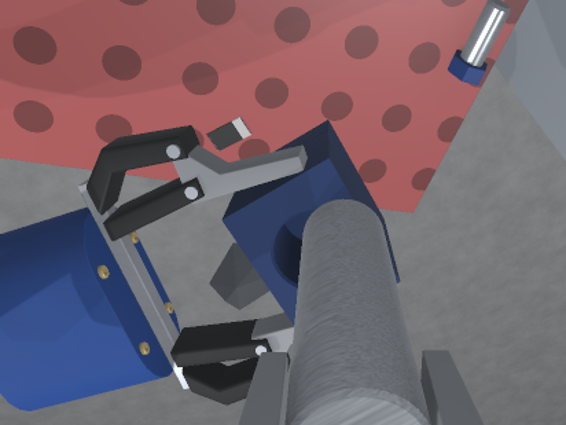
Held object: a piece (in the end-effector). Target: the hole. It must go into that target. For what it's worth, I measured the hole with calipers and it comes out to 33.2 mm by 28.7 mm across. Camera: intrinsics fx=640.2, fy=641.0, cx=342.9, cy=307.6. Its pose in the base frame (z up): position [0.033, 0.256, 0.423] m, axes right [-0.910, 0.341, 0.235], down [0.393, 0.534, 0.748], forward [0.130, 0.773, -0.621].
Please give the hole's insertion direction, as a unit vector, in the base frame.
[-0.03, 0.45, -0.89]

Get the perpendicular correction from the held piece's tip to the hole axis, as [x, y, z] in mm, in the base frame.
[12.5, 1.7, 0.4]

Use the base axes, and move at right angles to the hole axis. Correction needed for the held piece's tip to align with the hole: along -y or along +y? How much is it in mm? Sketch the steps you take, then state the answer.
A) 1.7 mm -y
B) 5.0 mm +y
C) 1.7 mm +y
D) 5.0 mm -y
Move right ≈ -10.7 mm, along [-0.91, 0.35, 0.21]
Move to the far side ≈ 6.7 mm, along [0.41, 0.82, 0.40]
y: -10.7 × 0.35 + 6.7 × 0.82 = 1.7 mm
Answer: C

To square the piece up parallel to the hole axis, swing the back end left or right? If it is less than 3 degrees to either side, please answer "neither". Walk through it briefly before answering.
Tip at (343, 237)
50 mm back along its center line: (348, 299)
If it were straight, that would be at (348, 299)
The difference has a component of 0.0 px right
At about 3.6 px/mm, that's 0.0 / 3.6 = 0.0 mm
Its back end leans asin(0.0 / 50) = 0° that way
Answer: neither

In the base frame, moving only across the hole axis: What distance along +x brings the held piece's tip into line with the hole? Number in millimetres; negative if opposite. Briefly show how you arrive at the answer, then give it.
Move right ≈ -10.7 mm, along [-0.91, 0.35, 0.21]
Move to the far side ≈ 6.7 mm, along [0.41, 0.82, 0.40]
x: -10.7 × -0.91 + 6.7 × 0.41 = 12.5 mm
Answer: +12.5

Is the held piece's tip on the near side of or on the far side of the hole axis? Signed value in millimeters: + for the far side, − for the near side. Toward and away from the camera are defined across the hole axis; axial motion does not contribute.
-6.7

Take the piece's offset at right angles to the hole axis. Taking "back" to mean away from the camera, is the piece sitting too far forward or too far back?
too far forward

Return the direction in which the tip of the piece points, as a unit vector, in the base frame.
[-0.03, 0.45, -0.89]
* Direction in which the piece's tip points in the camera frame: [-0.02, -0.44, 0.90]
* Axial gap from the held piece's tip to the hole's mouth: 3.9 mm
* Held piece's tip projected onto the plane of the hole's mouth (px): (343, 233)
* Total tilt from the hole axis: 0 degrees
